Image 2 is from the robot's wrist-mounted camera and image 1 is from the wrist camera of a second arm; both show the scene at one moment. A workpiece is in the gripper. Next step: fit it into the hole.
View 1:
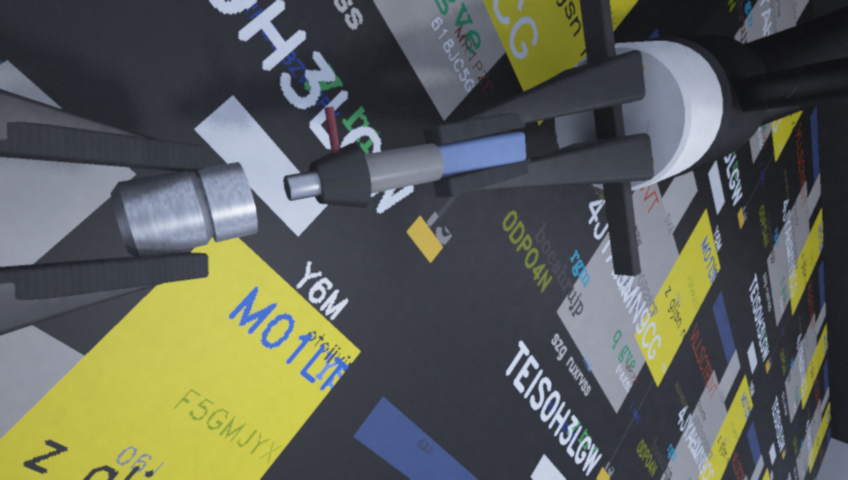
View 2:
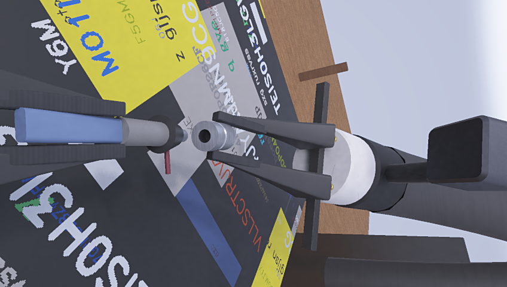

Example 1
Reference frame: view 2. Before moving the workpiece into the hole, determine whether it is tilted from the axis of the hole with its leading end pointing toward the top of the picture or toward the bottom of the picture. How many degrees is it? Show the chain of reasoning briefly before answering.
Leading end at [182, 135]
50 mm back along its center line: [96, 129]
If it were straight, that would be at [96, 132]
The difference has a component of 2.9 px toward the top of the picture
At about 3.09 px/mm, that's 2.9 / 3.09 = 0.9 mm
Its back end leans asin(0.9 / 50) = 1° that way, so its leading end points toward the bottom of the picture
=> down, 1 degree

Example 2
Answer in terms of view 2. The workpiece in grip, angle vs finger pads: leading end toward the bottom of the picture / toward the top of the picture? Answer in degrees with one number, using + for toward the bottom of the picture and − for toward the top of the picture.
2

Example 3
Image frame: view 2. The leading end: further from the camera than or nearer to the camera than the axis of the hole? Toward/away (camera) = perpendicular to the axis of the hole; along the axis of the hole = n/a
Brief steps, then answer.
View 2: leading end at [182, 135], hole at [204, 136]
View 1: leading end at [287, 188], hole at [246, 198]
Let g be the gap along the axis, d the offset away from view 2's camera, and s the offset downward in view 2
s ≈ 0.2 mm
In view 2 it looks 10.5 mm out along the axis: 0.48 g + 0.88 d = 10.5
In view 1 it looks 9.4 mm out along the axis: 0.99 g - 0.16 d = 9.4
Solving: g = 10.5 mm, d = 6.2 mm
=> further
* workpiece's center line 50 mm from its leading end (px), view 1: [460, 157]
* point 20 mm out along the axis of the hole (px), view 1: [333, 180]
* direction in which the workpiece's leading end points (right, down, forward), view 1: [-0.86, 0.23, -0.46]
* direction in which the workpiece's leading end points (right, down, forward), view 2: [0.33, 0.01, 0.94]
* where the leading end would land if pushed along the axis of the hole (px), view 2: [194, 136]
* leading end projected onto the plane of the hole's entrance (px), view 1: [241, 197]

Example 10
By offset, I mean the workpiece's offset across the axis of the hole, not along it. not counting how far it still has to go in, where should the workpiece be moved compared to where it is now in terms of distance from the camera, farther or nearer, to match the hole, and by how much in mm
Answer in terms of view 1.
nearer, 6.1 mm

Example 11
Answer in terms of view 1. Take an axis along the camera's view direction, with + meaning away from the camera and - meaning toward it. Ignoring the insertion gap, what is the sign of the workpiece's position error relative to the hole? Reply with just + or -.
+
